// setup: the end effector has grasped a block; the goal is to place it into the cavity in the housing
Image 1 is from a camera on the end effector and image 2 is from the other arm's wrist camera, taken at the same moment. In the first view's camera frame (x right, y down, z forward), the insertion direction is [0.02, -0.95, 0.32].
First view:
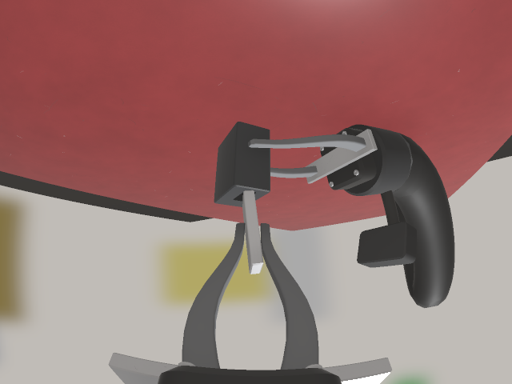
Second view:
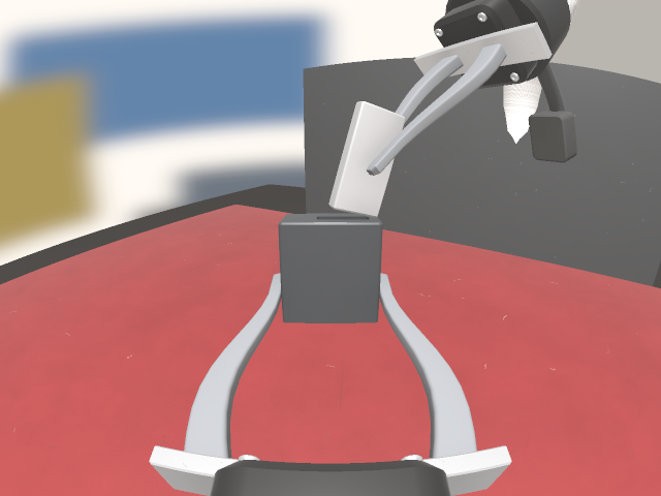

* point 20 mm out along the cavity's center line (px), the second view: (343, 173)
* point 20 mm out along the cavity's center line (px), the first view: (243, 225)

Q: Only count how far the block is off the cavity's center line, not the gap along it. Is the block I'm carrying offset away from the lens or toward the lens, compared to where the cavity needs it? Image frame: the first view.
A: It's offset toward the lens.

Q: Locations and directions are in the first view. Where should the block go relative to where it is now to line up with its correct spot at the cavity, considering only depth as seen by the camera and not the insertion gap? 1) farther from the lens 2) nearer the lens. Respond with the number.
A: 1
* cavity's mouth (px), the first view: (244, 196)

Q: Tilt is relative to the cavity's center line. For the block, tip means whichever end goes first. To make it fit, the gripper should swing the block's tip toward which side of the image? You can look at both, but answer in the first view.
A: Right
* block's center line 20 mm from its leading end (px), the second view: (365, 168)
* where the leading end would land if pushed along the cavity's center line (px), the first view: (248, 194)
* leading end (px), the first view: (247, 198)
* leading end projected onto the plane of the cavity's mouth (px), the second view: (352, 218)
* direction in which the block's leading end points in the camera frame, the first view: [-0.11, -0.85, 0.52]
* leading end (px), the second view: (353, 212)

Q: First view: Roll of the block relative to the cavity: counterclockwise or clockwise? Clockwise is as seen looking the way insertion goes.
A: counterclockwise

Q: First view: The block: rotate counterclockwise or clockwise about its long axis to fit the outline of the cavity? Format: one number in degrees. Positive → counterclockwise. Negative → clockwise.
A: -21

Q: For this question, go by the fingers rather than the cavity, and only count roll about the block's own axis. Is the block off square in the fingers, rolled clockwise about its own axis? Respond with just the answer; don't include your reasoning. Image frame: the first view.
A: yes
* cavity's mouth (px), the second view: (342, 217)

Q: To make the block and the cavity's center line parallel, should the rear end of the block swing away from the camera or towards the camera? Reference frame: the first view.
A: away
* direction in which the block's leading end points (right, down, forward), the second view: [-0.26, 0.93, 0.27]
